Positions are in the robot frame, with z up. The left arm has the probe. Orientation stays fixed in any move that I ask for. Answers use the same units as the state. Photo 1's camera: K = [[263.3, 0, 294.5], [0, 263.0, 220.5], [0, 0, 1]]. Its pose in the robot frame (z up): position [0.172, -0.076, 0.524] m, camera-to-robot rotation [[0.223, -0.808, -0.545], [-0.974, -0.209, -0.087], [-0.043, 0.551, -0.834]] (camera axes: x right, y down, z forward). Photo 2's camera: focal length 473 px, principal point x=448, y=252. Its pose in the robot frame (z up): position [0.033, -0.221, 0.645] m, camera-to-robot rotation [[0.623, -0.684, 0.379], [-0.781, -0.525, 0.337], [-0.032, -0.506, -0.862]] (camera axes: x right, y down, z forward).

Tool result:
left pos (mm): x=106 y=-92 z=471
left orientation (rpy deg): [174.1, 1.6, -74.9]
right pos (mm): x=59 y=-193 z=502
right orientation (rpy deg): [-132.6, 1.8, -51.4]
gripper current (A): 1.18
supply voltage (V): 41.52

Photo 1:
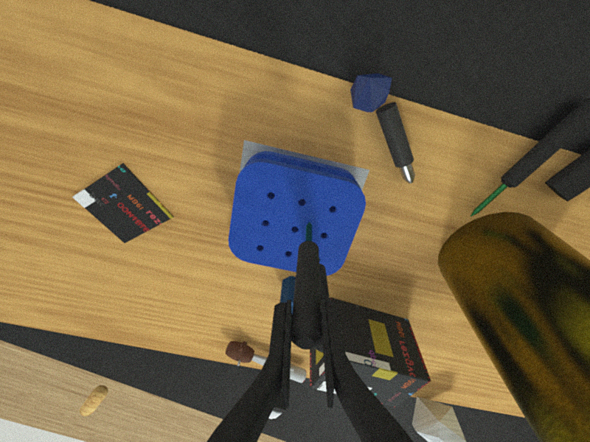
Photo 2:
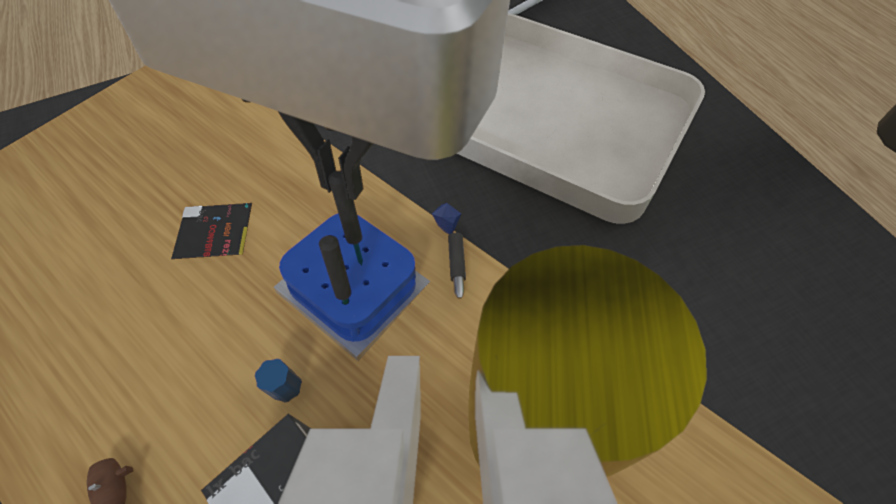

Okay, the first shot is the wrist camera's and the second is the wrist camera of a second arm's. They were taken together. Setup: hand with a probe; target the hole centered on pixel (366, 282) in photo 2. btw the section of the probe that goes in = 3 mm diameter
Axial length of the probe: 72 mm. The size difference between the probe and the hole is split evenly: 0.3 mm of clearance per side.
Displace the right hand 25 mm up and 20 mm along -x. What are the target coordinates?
x=39 y=-193 z=527
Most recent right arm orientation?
[-132.6, 1.8, -51.4]
